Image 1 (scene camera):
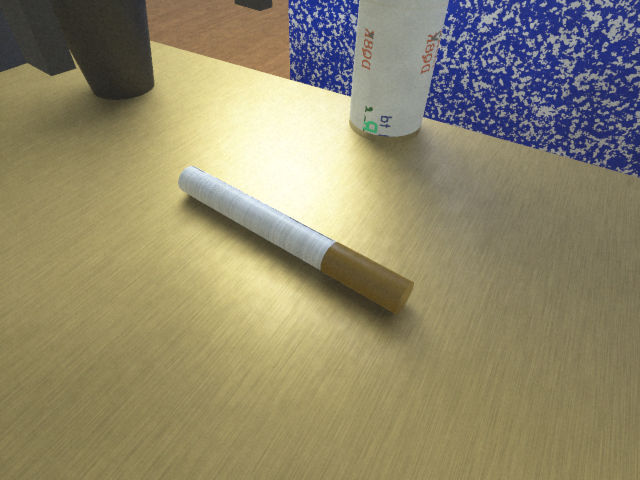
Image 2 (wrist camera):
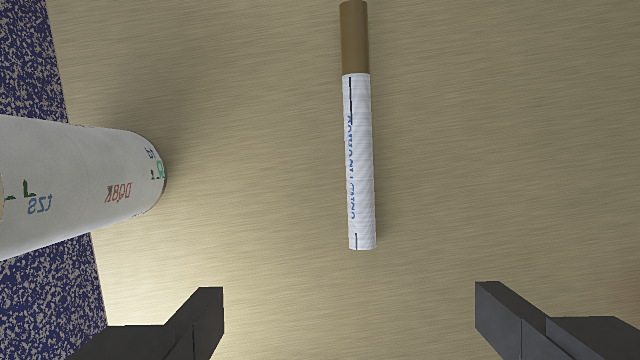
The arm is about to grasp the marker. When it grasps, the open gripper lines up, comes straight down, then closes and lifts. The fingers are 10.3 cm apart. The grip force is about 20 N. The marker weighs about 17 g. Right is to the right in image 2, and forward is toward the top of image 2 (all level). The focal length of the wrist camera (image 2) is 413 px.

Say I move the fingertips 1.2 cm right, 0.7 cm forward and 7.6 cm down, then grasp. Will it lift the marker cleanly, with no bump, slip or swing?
Yes

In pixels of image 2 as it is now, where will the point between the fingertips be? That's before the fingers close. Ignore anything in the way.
[361, 248]

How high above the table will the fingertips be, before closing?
0.7 cm
